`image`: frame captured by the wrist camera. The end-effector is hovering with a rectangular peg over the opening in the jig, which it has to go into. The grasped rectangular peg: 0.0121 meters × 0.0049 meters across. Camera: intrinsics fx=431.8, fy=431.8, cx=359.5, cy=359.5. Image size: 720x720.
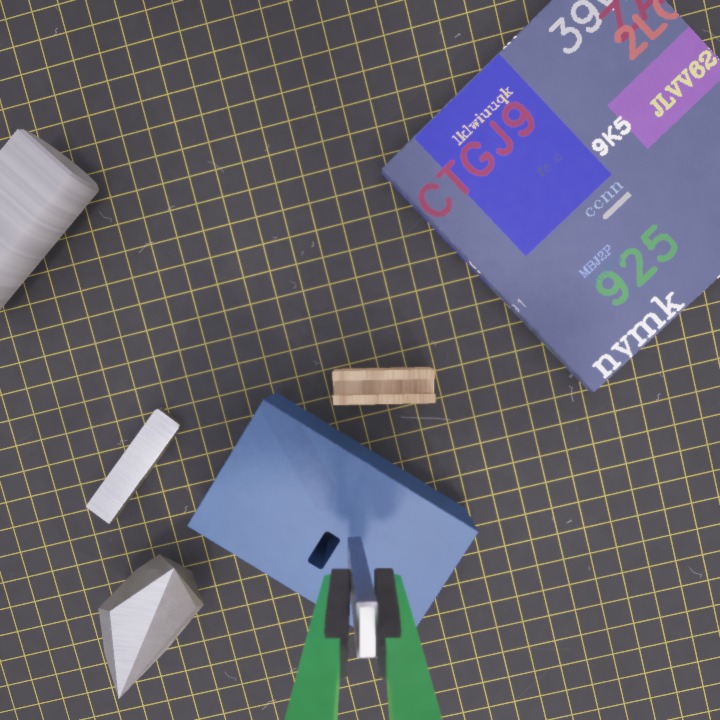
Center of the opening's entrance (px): (323,550)
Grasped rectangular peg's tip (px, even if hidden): (354,554)
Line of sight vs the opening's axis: 27°
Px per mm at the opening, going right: 2.7
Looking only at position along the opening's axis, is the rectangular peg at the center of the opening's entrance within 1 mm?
No
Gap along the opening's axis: 8.8 mm
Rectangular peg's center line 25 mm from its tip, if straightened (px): (351,598)
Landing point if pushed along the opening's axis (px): (355,542)
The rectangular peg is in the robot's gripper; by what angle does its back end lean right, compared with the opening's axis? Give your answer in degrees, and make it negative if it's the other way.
4
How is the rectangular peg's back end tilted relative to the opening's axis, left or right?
Right
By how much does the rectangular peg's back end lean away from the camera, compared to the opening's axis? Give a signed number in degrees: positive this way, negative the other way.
-10
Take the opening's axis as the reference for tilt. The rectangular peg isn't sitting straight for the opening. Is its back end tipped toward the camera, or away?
Toward
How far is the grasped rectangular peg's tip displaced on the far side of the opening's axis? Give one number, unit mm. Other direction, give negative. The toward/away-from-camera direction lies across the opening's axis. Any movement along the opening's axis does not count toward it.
-4.8
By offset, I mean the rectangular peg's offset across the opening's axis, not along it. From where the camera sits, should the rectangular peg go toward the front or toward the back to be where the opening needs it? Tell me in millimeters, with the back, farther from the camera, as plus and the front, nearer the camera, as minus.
+4.8 mm
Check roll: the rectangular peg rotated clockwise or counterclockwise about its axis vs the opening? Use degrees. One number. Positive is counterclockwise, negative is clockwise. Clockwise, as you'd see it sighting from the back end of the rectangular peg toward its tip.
32
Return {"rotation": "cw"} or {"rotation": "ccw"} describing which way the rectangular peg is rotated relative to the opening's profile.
{"rotation": "ccw"}
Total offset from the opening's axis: 11.9 mm
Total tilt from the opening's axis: 10°
